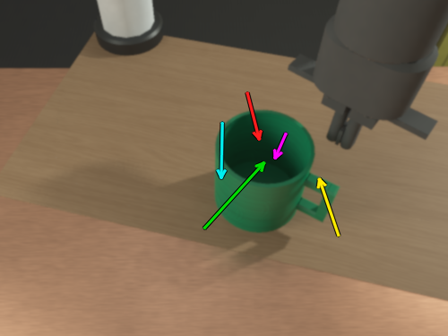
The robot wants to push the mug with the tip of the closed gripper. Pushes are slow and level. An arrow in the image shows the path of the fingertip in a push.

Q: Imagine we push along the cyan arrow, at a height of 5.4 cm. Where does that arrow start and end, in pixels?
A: From (222, 123) to (221, 177)

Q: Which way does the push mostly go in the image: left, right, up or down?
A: down

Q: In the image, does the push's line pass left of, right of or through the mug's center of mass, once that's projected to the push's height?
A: Left of it

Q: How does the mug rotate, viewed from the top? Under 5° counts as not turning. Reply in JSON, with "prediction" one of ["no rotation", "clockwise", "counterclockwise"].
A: {"prediction": "counterclockwise"}
